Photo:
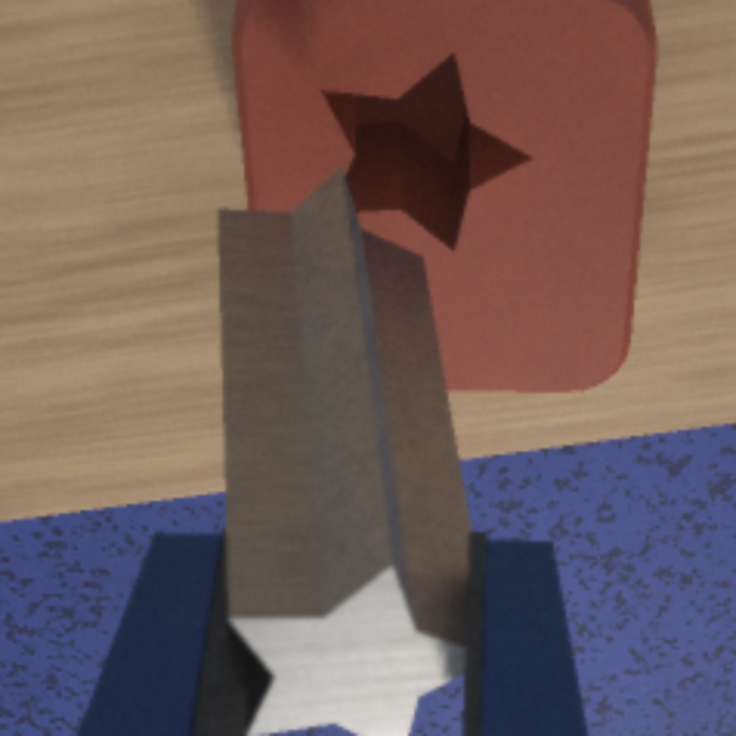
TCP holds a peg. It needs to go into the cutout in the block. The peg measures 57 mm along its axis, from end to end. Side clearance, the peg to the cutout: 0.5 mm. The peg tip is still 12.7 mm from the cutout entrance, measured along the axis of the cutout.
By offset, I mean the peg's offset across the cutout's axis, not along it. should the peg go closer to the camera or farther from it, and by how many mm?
closer to the camera, 5.1 mm
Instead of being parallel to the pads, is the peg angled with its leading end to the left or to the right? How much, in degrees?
8.0 degrees left
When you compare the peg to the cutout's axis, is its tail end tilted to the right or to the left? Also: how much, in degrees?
5.6 degrees right
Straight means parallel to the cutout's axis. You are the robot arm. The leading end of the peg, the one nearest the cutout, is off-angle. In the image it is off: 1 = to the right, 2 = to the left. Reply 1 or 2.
2
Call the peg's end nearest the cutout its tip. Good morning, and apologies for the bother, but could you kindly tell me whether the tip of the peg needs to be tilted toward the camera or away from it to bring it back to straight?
Toward
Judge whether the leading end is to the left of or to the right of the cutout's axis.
Left
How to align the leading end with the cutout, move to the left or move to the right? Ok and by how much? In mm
9.7 mm right
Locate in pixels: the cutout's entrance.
(418, 156)
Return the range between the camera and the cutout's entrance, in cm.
18.3 cm
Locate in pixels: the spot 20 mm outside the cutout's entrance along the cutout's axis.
(417, 268)
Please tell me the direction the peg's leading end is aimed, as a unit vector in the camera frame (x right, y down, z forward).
[-0.15, -0.72, 0.67]
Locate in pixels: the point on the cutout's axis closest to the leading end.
(417, 225)
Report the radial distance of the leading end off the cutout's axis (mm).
10.9
